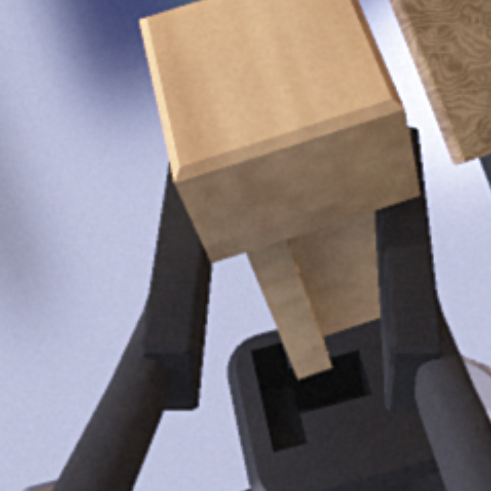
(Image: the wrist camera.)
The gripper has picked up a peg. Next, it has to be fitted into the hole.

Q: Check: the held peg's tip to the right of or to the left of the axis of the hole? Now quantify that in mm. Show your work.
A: Tip at (340, 308), hole at (313, 385)
Gap along the axis ≈ 31.0 mm
Pushed straight in, it lands at (349, 389)
Its miss has a component of 35.2 px right
Scale that way ≈ 5.86 px/mm
Offset = 35.2 / 5.86 = 6.0 mm
Final answer: Right, 6.0 mm
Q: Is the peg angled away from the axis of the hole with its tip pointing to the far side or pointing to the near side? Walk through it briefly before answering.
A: Tip at (340, 308)
50 mm back along its center line: (274, 95)
If it were straight, that would be at (318, 109)
The difference has a component of 21.8 px to the far side
At about 7.13 px/mm, that's 21.8 / 7.13 = 3.1 mm
Its tail end leans asin(3.1 / 50) = 4° that way, so its tip points to the near side
Final answer: Near side
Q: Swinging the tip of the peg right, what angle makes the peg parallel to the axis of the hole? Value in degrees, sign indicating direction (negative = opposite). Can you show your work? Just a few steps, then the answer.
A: Tip at (340, 308)
50 mm back along its center line: (274, 95)
If it were straight, that would be at (318, 109)
The difference has a component of 42.0 px left
At about 8.89 px/mm, that's 42.0 / 8.89 = 4.7 mm
Its tail end leans asin(4.7 / 50) = 5° that way, so its tip points right
Final answer: -5
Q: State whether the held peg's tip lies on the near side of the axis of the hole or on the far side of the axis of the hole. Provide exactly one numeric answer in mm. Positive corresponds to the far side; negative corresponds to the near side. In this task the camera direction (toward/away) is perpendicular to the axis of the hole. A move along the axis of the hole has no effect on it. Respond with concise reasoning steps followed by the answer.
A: Tip at (340, 308), hole at (313, 385)
Gap along the axis ≈ 31.0 mm
Pushed straight in, it lands at (349, 389)
Its miss has a component of 9.1 px to the near side
Scale that way ≈ 5.71 px/mm
Offset = 9.1 / 5.71 = 1.6 mm
Final answer: -1.6
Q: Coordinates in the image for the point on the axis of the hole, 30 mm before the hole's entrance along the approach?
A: (299, 307)
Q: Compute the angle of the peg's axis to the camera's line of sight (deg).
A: 29°
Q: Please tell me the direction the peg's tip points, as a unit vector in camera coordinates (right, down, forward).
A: [0.16, 0.66, 0.73]
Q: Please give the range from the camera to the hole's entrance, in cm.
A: 19.1 cm
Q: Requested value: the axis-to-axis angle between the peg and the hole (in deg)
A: 6°
